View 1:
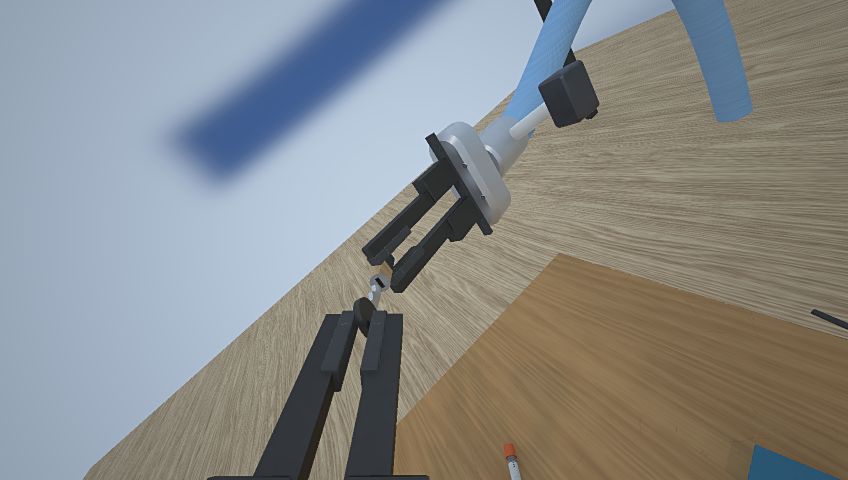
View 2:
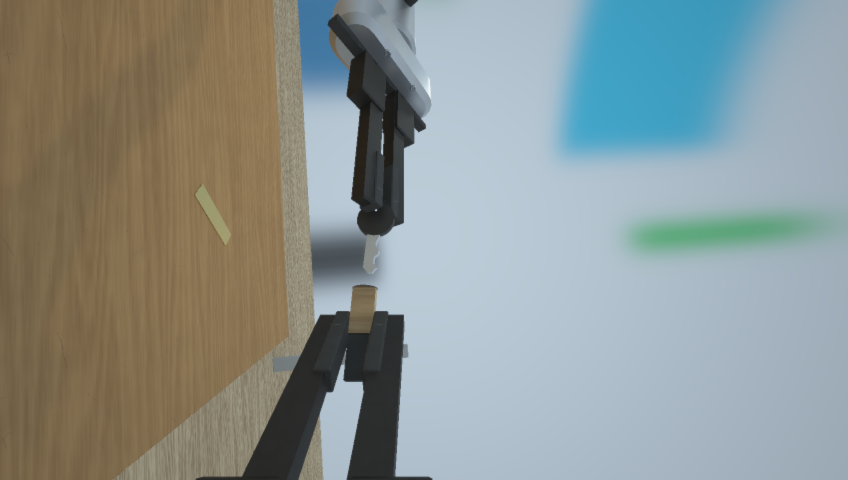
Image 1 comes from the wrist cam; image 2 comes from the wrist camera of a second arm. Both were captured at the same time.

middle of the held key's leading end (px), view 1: (376, 287)
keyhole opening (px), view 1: (380, 282)
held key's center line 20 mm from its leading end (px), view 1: (371, 304)
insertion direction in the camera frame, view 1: [0.01, -0.35, 0.94]
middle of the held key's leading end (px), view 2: (370, 273)
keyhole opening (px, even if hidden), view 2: (365, 288)
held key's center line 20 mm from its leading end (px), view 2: (373, 240)
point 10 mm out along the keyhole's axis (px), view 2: (366, 271)
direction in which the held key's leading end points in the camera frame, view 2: [-0.04, 0.90, -0.44]
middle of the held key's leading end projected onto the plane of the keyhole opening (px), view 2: (368, 288)
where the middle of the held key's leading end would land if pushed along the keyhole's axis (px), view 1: (378, 280)
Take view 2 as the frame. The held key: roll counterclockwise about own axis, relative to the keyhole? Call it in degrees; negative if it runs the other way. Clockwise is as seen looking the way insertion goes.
-4
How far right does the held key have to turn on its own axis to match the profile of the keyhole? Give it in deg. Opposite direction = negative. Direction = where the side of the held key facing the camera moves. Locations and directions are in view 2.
+4
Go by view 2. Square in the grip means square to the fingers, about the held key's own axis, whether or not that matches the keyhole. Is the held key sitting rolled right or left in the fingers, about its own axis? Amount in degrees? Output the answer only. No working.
28 deg right
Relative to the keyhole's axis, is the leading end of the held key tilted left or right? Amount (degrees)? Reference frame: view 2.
2 deg left
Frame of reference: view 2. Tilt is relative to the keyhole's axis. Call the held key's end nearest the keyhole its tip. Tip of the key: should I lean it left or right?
Right.
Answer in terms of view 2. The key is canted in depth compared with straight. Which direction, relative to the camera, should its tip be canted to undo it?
Toward the camera
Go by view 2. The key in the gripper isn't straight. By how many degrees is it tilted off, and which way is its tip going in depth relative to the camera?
2°, tip away from the camera
